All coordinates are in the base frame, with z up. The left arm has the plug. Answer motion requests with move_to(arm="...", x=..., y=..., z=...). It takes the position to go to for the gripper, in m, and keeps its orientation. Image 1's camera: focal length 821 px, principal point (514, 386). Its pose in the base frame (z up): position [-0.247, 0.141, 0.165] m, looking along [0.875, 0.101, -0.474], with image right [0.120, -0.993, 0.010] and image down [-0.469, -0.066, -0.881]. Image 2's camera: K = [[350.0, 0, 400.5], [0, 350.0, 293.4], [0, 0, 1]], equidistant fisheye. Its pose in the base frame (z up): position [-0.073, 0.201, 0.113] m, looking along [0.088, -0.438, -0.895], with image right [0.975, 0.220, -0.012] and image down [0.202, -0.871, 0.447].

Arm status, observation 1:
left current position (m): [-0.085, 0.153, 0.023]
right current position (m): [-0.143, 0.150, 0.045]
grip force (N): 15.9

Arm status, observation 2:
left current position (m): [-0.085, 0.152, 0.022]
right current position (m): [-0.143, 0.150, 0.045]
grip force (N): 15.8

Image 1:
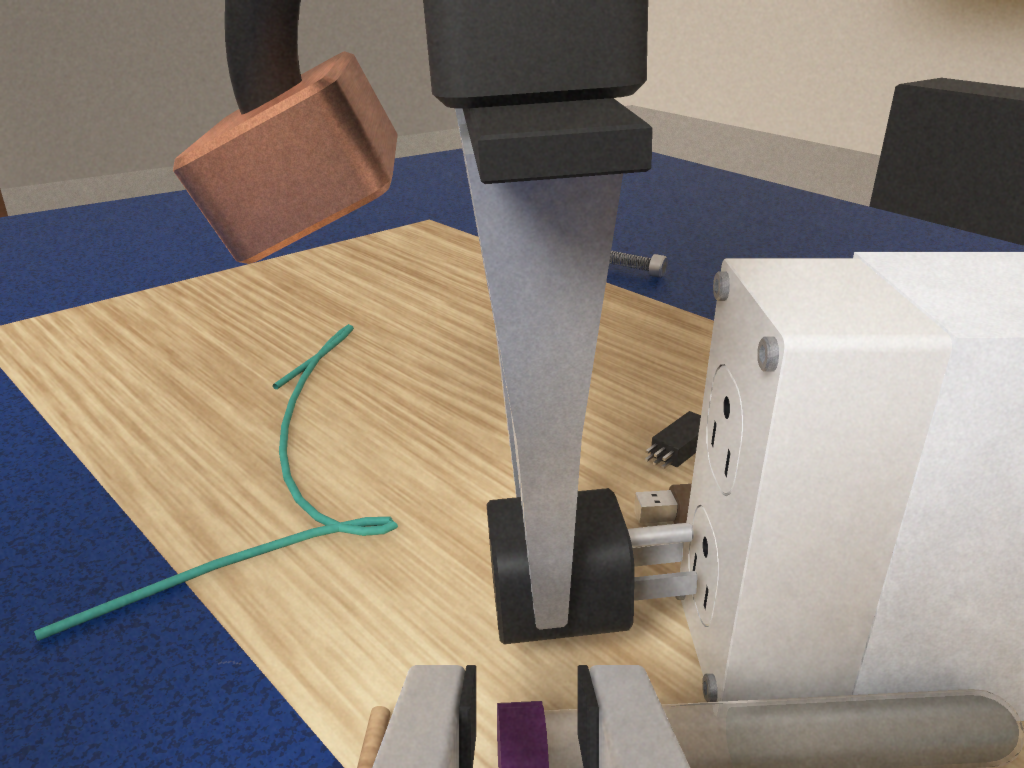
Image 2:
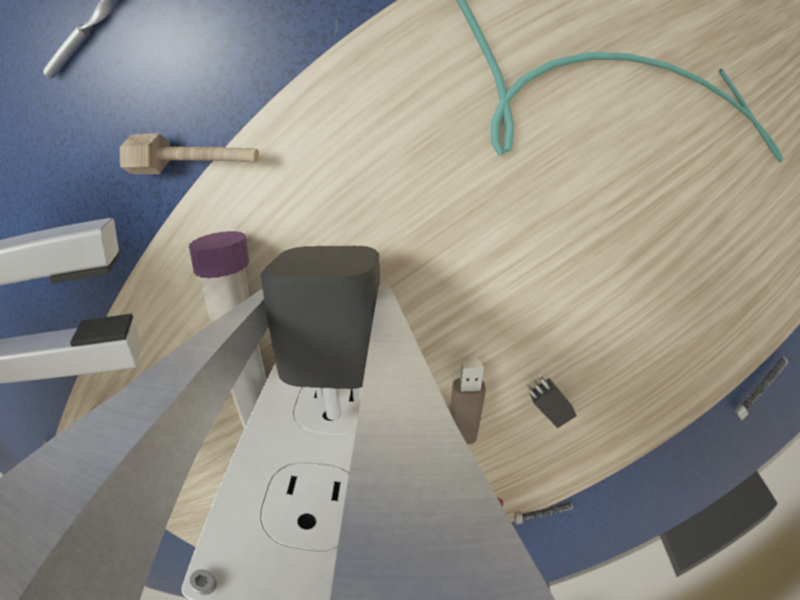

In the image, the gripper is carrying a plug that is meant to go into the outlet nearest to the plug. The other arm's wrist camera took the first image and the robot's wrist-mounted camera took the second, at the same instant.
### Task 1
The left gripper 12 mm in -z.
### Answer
move_to(arm="left", x=-0.085, y=0.152, z=0.010)
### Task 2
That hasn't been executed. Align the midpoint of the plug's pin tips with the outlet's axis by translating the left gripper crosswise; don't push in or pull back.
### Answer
move_to(arm="left", x=-0.087, y=0.152, z=0.019)
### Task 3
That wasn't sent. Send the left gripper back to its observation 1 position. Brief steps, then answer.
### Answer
Now at [-0.085, 0.152, 0.022]
Move by [0.000, 0.001, 0.001]
x: -0.085 + 0.000 = -0.085
y: 0.152 + 0.001 = 0.153
z: 0.022 + 0.001 = 0.023
Final answer: move_to(arm="left", x=-0.085, y=0.153, z=0.023)
